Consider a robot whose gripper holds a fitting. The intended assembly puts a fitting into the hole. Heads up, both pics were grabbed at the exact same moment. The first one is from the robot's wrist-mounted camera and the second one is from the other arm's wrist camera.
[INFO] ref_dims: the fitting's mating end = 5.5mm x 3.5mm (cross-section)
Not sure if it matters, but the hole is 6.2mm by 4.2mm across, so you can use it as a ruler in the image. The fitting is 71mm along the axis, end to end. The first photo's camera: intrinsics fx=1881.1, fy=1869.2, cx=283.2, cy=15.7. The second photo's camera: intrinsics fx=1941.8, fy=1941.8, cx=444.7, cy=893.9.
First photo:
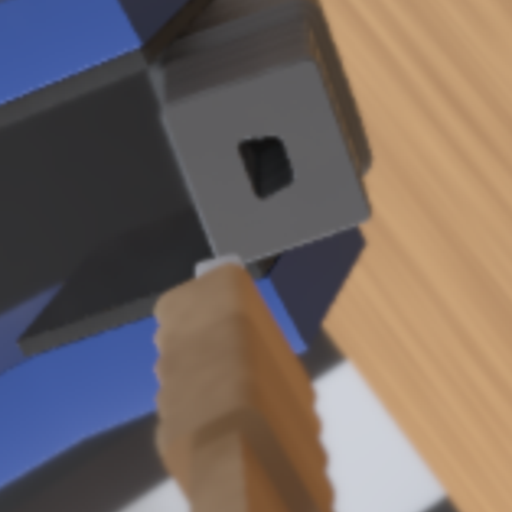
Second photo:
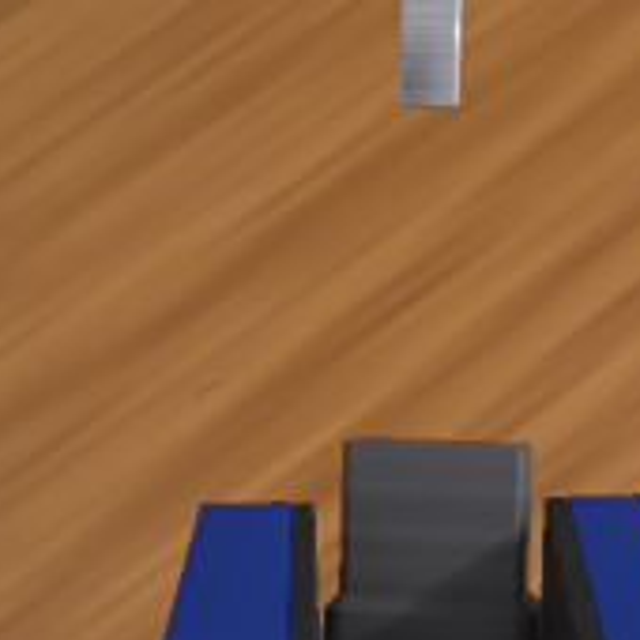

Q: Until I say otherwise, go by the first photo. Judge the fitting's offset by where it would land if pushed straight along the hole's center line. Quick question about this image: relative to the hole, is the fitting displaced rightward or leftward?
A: It's displaced leftward.
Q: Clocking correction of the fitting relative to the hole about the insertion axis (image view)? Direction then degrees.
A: CW 8.6 deg
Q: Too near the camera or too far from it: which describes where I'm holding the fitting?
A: Too near the camera.
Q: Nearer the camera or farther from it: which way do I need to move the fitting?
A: Farther from it.
